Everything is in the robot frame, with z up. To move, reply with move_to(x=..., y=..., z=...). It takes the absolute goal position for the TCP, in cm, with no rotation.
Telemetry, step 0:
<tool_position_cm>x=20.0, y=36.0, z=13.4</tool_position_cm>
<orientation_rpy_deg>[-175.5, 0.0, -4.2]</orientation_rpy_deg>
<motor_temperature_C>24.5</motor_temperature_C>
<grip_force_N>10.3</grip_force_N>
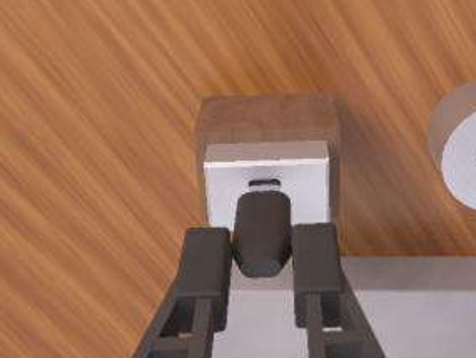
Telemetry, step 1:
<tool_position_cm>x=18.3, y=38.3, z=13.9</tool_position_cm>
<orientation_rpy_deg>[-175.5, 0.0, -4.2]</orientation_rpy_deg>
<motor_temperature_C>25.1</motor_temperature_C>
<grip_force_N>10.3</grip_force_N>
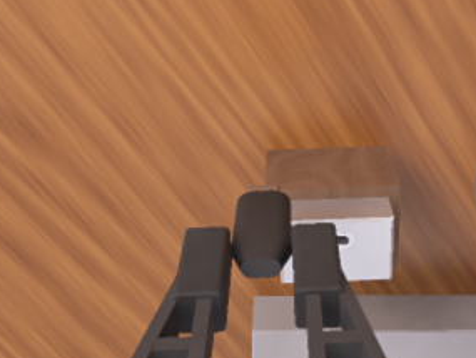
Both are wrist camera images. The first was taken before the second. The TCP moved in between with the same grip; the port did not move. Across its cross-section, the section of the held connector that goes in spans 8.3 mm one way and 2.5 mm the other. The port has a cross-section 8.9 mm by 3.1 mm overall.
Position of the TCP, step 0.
x=20.0, y=36.0, z=13.4
